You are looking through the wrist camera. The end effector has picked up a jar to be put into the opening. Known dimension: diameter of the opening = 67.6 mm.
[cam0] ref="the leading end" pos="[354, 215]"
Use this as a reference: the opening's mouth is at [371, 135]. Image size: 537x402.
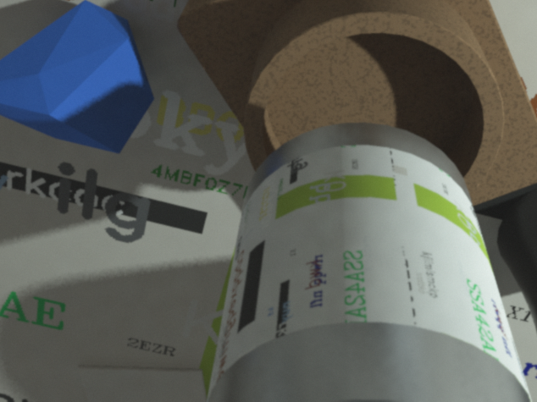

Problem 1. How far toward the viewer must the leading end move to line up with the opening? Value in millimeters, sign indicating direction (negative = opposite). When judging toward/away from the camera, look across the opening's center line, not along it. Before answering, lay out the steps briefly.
Leading end at [354, 215], opening at [371, 135]
Gap along the axis ≈ 25.1 mm
Pushed straight in, it lands at [352, 165]
Its miss has a component of 29.4 px away from the viewer
Scale that way ≈ 2.67 px/mm
Offset = 29.4 / 2.67 = 11.0 mm
Final answer: 11.0

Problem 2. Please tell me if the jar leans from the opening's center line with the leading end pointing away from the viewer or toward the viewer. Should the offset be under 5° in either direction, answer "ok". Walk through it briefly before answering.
If it were straight, the jar would be seen about 39° from end-on
It's seen about 39° from end-on
Its back end leans 39 - 39 = 0°
Final answer: ok
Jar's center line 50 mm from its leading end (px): [362, 355]
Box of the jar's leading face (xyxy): [251, 125, 462, 290]
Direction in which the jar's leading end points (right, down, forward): [0.07, -0.54, 0.84]
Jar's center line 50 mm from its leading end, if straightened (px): [362, 355]
